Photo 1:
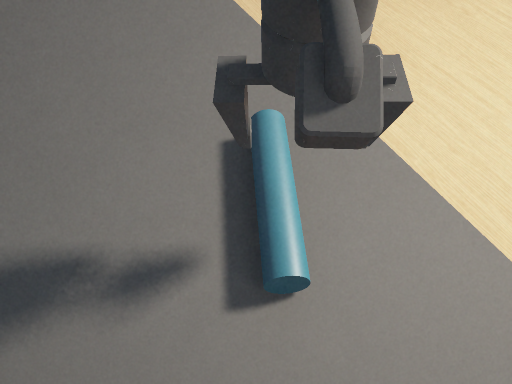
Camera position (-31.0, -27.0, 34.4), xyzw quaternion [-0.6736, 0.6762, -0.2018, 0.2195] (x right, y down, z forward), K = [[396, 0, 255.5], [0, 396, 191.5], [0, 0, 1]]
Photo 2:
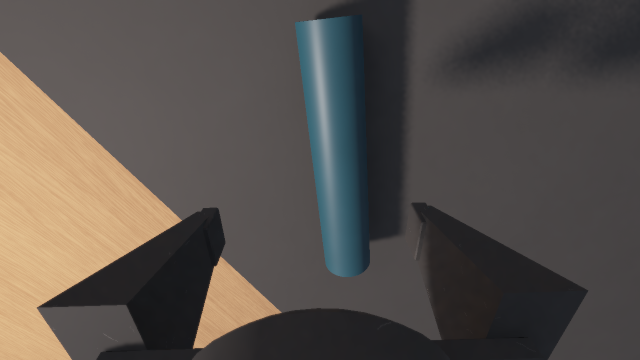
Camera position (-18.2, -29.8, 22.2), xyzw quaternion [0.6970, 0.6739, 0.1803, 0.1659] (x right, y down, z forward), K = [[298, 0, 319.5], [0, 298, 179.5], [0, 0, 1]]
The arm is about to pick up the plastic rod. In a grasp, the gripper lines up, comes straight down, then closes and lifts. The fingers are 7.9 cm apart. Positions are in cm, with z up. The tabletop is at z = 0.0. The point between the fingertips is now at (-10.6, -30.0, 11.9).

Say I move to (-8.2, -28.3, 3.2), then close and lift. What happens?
It slips out of the fingers as they lift.
